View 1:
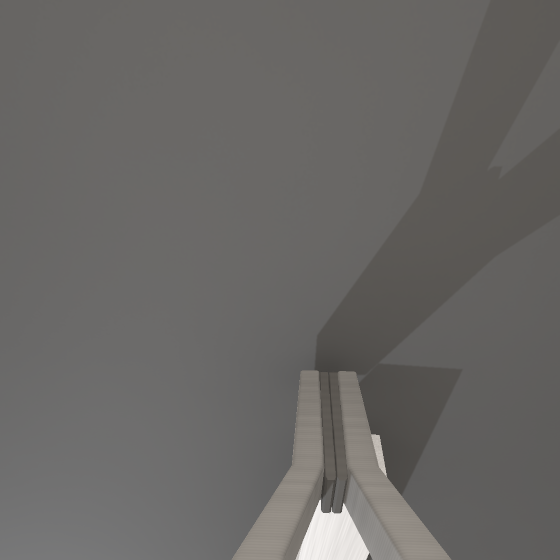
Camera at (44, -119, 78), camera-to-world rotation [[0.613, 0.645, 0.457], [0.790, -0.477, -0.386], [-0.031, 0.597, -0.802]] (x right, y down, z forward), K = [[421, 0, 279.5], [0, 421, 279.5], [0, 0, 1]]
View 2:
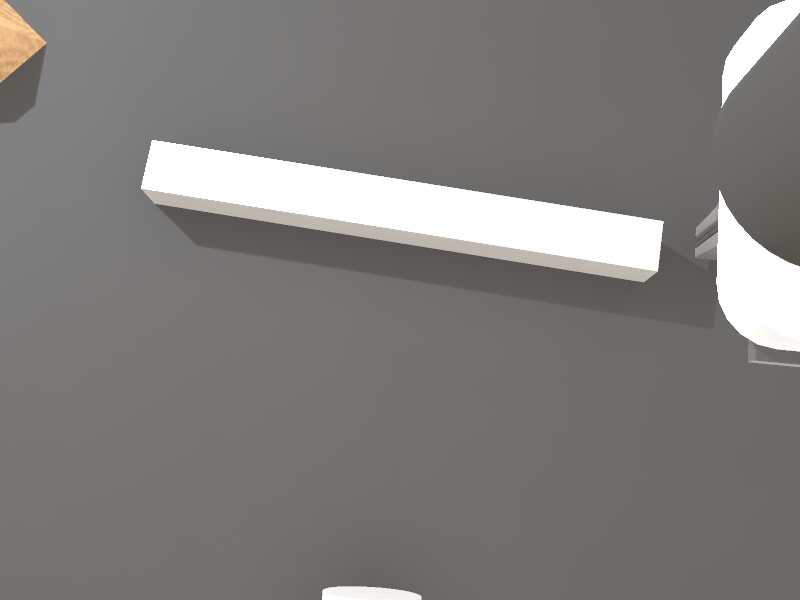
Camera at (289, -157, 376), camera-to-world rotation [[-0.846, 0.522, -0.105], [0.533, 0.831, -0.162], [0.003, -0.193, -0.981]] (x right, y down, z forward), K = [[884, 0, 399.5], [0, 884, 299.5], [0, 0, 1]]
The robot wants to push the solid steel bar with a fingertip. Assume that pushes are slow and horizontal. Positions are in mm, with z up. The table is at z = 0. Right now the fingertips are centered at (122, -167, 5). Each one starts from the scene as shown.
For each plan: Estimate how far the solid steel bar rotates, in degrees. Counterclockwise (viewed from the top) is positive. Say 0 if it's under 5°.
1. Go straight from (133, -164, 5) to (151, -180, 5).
0
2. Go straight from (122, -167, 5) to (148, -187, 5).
0
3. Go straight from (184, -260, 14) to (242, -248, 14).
0
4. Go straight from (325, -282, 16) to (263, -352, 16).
-29
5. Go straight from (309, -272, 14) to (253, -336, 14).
-30
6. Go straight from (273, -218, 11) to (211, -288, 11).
-30
